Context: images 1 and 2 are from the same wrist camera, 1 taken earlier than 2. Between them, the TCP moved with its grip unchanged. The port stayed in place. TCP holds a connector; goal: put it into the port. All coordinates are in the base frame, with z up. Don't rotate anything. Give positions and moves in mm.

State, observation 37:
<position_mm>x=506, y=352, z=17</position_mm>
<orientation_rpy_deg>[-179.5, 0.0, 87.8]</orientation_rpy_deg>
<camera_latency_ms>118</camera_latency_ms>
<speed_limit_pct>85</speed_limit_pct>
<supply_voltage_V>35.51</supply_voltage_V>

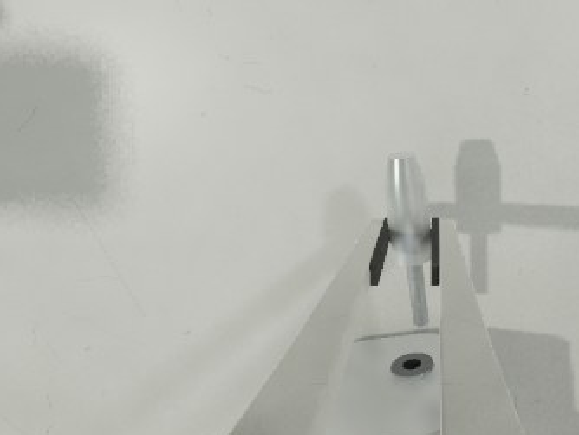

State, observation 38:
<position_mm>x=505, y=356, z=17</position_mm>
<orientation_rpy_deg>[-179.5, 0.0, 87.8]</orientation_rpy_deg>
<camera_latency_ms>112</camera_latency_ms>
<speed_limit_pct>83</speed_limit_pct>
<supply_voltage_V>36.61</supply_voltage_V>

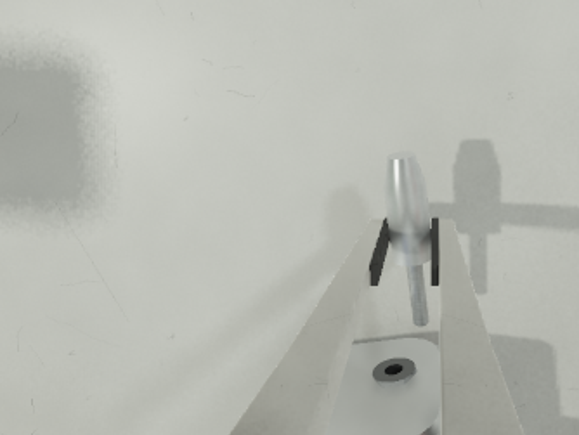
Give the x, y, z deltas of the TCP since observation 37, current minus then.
x=-1, y=4, z=0
